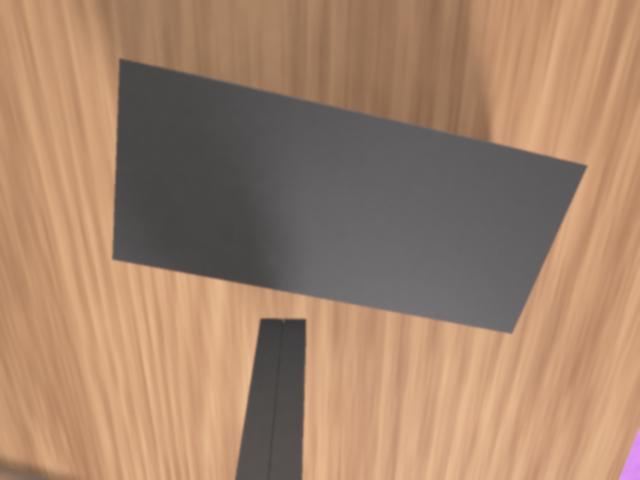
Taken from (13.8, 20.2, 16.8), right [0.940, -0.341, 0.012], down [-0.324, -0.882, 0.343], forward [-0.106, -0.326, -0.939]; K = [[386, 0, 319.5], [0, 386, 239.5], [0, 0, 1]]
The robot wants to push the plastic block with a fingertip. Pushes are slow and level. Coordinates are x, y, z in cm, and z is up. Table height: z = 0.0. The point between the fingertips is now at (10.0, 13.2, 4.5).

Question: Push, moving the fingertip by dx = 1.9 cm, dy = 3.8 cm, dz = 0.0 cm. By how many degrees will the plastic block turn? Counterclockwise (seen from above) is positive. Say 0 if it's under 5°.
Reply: -12

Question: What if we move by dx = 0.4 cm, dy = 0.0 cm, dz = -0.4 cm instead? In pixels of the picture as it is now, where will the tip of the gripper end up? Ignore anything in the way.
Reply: (294, 320)

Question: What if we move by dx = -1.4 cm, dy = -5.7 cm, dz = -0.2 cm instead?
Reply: (303, 445)

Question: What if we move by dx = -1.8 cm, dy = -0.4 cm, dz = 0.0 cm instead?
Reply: (242, 353)
